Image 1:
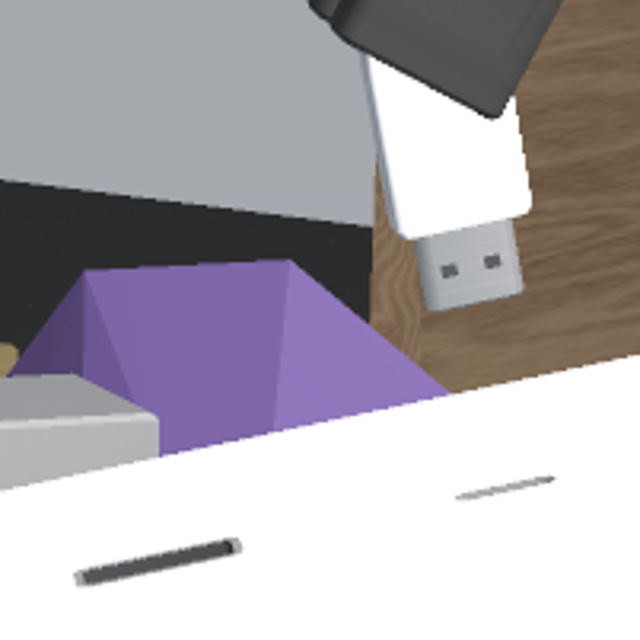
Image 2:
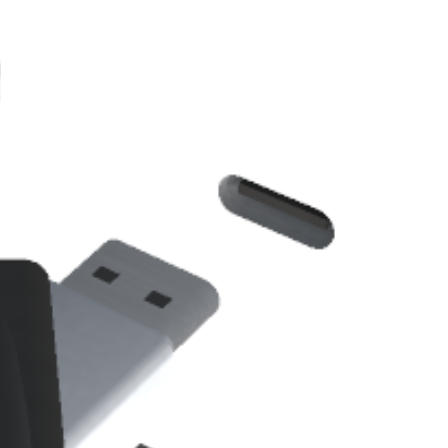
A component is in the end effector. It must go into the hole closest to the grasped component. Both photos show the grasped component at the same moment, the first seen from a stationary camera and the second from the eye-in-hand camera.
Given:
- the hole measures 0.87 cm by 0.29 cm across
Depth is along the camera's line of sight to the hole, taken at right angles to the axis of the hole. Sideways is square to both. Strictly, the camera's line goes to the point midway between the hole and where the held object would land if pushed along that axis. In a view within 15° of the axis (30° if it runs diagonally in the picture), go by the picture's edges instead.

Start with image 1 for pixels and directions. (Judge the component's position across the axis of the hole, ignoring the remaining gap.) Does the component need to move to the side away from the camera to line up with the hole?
No
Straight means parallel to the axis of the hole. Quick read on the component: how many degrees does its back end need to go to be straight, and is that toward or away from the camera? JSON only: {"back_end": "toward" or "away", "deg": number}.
{"back_end": "away", "deg": 3.7}
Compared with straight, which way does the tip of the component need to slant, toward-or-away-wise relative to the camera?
Toward the camera
